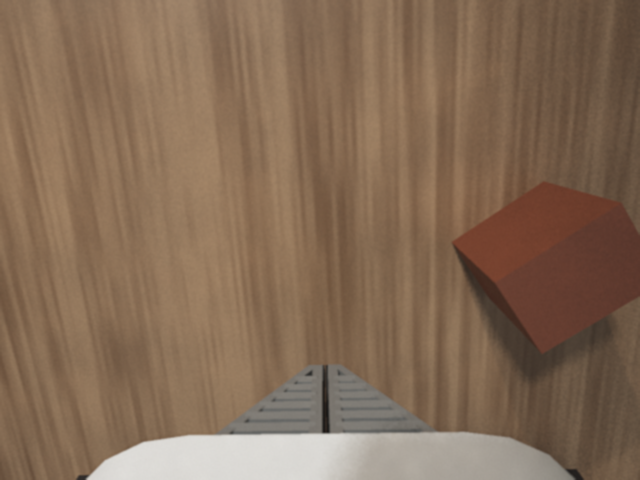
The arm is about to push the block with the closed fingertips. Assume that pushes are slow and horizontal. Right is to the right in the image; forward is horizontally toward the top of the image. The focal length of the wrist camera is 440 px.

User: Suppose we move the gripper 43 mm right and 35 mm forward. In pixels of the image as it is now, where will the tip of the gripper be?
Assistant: (484, 255)

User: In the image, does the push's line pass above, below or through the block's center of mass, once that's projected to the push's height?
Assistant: Above it

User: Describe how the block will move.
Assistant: It slides, and turns clockwise by about 15° (seen from above).

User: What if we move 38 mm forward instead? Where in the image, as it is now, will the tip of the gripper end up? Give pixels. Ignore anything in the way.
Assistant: (325, 248)

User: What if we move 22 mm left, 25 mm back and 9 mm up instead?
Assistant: (249, 464)
